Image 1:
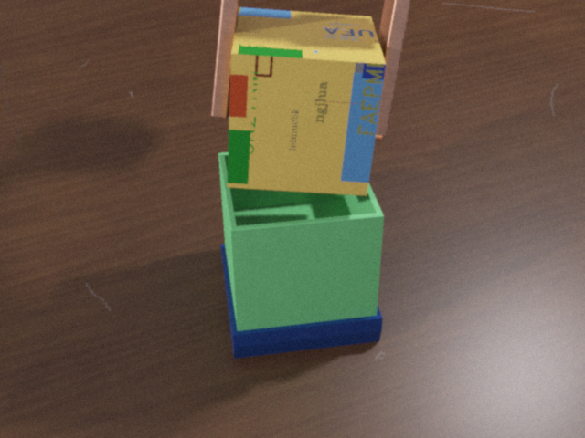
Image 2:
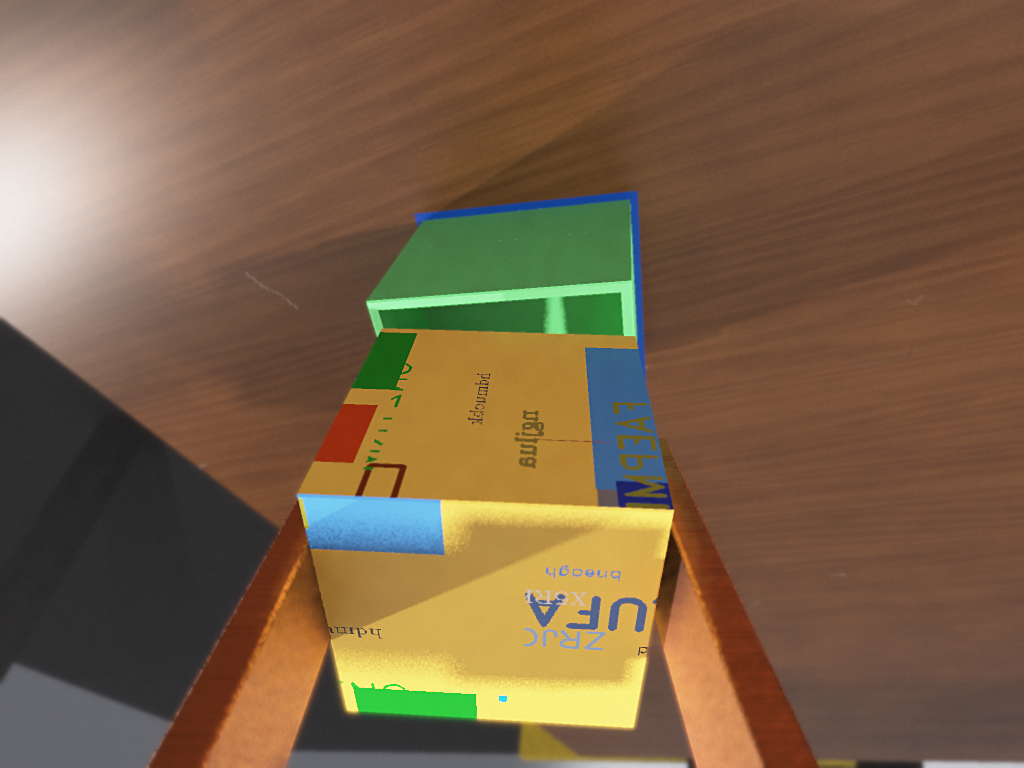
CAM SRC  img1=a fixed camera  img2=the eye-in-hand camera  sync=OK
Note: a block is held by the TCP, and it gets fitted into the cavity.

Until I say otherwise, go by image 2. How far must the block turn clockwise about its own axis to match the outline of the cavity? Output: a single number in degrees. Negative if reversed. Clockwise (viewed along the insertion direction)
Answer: -9

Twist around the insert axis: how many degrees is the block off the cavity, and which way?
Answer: 9°, clockwise

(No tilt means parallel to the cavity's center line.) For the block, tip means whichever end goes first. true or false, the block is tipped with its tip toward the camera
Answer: false

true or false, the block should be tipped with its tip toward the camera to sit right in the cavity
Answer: true

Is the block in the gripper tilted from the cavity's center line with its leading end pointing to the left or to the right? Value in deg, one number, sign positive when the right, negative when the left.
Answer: -4

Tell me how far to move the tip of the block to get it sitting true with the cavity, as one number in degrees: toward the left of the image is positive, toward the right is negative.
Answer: -4°
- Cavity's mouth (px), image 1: [295, 182]
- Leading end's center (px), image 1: [296, 159]
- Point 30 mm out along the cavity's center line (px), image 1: [295, 120]
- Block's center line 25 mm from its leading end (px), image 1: [300, 105]
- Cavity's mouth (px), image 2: [513, 402]
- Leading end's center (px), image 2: [507, 434]
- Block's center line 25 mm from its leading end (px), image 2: [499, 504]
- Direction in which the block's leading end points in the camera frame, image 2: [0.06, -0.53, 0.84]
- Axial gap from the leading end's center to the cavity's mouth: 11.9 mm
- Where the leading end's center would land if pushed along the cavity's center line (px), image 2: [514, 405]
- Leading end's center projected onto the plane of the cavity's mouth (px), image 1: [296, 183]
